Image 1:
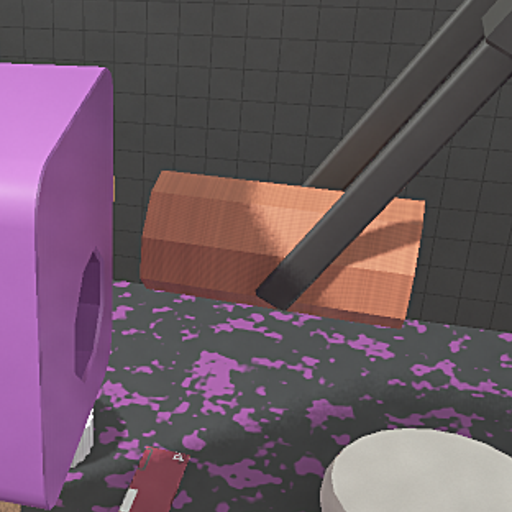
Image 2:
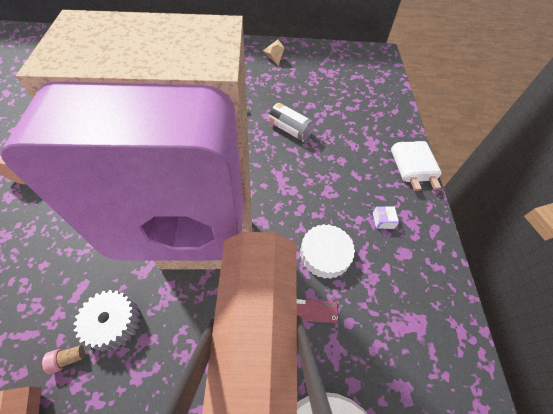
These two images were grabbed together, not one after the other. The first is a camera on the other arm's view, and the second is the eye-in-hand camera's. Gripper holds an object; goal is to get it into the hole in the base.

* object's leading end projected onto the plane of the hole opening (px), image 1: (120,227)
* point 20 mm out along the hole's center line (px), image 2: (172,272)
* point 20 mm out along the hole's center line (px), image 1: (164,324)
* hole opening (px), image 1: (90,315)
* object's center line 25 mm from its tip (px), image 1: (241,242)
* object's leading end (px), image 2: (260,247)

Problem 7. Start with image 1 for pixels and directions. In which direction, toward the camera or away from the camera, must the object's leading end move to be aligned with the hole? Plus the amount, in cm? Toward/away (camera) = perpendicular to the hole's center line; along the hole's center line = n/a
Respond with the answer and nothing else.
3.22 cm toward

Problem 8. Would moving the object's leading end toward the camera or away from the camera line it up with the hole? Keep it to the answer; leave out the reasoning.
toward
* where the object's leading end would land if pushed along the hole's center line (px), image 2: (260,228)
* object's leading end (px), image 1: (154,230)

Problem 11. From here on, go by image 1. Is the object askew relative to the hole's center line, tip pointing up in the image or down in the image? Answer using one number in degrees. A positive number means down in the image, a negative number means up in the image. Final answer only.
-3

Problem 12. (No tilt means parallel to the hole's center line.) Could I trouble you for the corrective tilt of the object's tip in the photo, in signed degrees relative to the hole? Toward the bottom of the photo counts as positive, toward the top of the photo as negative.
+3°
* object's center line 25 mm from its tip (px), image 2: (257,300)
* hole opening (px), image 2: (179,234)

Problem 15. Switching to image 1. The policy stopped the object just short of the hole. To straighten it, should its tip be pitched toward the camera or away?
Its tip should be pitched toward the camera.

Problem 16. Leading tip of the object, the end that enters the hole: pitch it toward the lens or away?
Toward the lens
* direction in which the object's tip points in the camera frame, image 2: [0.03, -0.86, 0.51]
